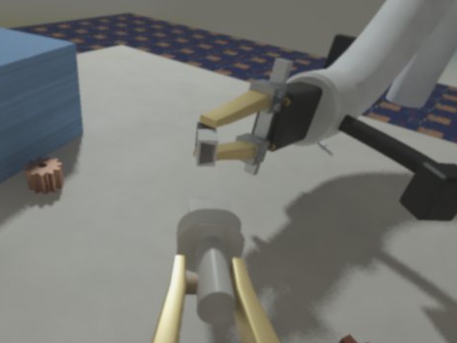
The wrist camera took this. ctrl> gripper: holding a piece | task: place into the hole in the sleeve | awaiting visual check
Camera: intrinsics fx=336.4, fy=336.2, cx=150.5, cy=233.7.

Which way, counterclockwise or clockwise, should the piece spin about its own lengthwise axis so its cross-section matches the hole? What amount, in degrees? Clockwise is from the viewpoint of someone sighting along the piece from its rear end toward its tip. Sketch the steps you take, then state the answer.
Across its tip, its midline runs from (198, 203) to (211, 203)
Matched to the hole, that would run from (198, 203) to (211, 203)
So it's rolled about 0°
Answer: 0°

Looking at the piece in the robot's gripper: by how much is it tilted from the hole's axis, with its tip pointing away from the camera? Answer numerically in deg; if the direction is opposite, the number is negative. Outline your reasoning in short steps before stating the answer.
If it were straight, the piece would be seen about 38° from end-on
It's seen about 40° from end-on
Its rear end leans 40 - 38 = 2° away from the camera, so its tip points towards the camera
Answer: -2

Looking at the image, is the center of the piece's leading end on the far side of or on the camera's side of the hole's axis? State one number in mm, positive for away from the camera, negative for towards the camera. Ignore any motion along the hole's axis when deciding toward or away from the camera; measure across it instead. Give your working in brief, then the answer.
Tip at (204, 203), hole at (207, 153)
Gap along the axis ≈ 44.0 mm
Pushed straight in, it lands at (200, 160)
Its miss has a component of 5.3 px away from the camera
Scale that way ≈ 1.45 px/mm
Offset = 5.3 / 1.45 = 3.7 mm
Answer: 3.7
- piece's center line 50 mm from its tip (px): (213, 281)
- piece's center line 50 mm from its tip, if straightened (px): (211, 278)
